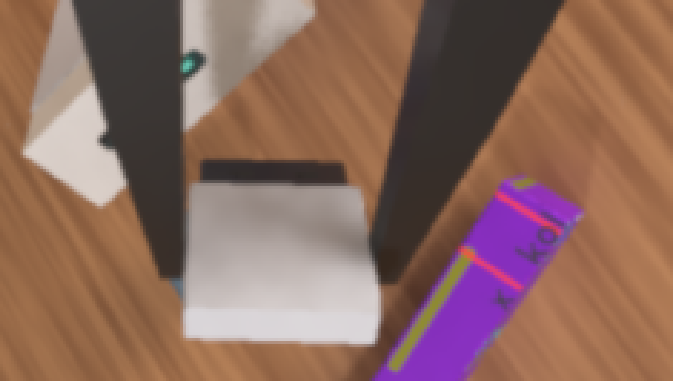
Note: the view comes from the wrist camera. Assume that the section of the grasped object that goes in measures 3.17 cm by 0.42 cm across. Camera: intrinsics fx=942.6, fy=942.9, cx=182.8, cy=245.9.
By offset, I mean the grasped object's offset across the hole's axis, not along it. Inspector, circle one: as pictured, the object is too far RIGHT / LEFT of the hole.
Right

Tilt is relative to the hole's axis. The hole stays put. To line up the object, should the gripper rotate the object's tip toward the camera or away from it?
Rotate the tip 3° toward the camera.

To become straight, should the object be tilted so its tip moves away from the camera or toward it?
It should be tilted so its tip moves toward the camera.

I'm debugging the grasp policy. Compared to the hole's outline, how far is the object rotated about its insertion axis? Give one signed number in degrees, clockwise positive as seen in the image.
47°

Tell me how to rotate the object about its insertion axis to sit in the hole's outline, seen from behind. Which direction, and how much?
Counterclockwise, 47 degrees

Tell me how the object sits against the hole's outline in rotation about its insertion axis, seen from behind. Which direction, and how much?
Clockwise, 47 degrees

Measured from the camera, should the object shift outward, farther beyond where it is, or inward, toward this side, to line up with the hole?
Inward
